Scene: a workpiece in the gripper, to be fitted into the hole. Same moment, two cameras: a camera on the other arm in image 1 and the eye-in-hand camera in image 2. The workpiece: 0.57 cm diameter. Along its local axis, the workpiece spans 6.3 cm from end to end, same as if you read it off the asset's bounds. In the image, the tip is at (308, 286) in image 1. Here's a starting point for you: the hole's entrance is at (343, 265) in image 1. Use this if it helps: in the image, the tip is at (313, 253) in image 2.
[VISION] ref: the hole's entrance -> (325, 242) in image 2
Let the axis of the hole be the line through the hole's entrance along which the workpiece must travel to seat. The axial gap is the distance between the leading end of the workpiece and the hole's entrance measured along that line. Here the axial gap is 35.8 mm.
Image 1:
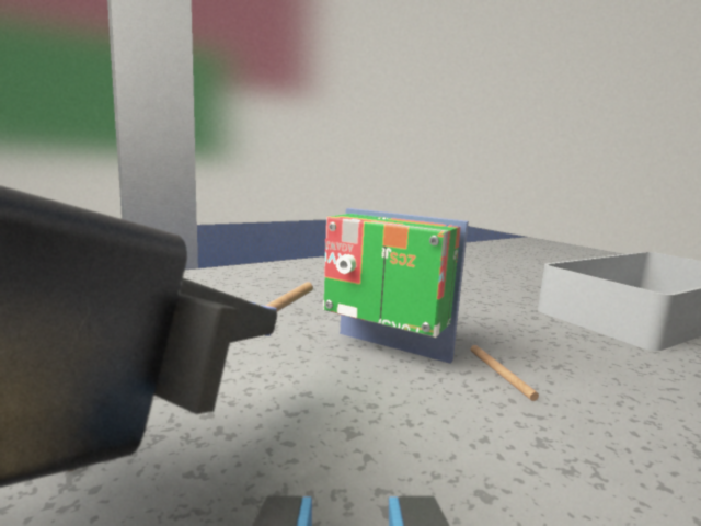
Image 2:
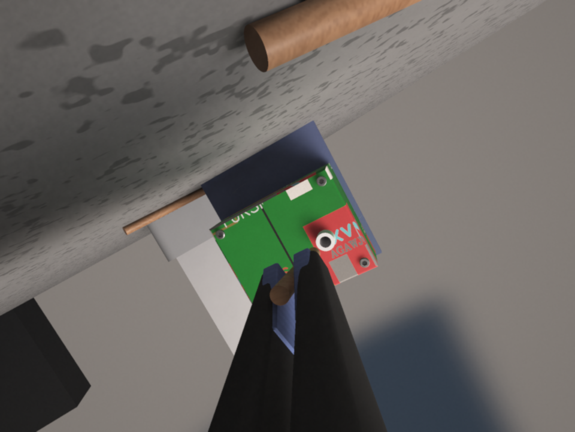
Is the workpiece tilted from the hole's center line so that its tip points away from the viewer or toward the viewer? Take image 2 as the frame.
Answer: Away
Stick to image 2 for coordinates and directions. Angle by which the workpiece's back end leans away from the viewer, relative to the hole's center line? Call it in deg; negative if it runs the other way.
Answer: -6
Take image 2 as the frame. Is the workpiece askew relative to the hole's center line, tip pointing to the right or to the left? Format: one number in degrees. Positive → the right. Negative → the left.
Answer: 5
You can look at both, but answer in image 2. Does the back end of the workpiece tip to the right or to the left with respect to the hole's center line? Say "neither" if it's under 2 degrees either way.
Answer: Left
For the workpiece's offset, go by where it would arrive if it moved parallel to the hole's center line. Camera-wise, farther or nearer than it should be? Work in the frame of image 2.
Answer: Nearer
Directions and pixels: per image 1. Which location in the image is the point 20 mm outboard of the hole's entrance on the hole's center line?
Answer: (325, 271)
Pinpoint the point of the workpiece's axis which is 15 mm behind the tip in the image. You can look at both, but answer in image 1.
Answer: (291, 297)
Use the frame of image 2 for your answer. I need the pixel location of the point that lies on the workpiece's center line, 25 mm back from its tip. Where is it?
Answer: (303, 265)
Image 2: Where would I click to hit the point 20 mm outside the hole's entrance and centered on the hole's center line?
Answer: (322, 253)
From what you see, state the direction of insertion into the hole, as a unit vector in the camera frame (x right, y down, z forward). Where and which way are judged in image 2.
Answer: [0.16, -0.21, 0.96]
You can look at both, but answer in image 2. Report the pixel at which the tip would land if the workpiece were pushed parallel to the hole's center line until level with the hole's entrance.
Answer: (320, 232)
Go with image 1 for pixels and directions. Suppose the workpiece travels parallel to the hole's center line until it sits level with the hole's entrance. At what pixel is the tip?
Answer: (343, 274)
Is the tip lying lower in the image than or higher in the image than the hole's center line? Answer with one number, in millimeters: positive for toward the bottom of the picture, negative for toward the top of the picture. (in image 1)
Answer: 5.1
